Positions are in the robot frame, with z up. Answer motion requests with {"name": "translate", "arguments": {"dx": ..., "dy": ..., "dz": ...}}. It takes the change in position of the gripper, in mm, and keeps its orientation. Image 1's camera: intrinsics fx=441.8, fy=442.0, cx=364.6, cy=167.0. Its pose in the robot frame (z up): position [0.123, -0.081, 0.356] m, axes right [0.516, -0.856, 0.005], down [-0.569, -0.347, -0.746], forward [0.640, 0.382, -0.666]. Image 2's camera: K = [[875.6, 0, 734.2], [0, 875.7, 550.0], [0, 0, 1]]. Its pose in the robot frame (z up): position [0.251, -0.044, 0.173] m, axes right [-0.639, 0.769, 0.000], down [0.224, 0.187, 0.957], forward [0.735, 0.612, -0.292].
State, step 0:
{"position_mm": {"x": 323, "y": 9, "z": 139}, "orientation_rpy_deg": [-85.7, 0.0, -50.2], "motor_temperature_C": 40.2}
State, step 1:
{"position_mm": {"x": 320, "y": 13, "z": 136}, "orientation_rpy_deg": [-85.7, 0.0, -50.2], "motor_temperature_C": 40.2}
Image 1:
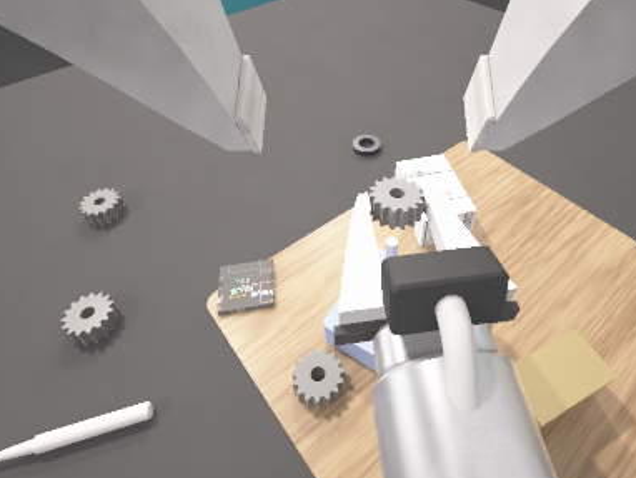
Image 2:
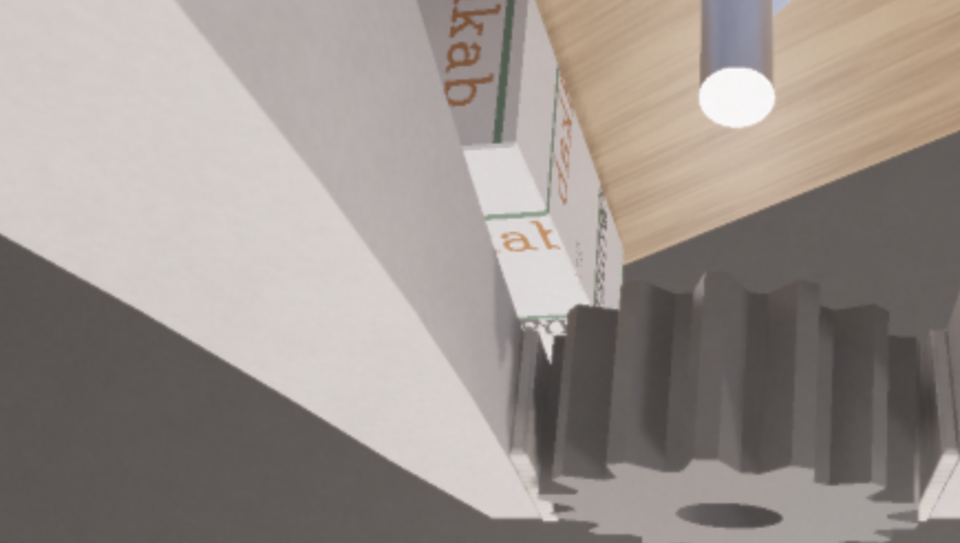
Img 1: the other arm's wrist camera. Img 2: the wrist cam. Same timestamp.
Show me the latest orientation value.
[-85.7, 0.0, -50.2]

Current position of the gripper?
{"x": 320, "y": 13, "z": 136}

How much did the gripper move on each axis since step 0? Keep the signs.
{"x": -3, "y": 4, "z": -3}
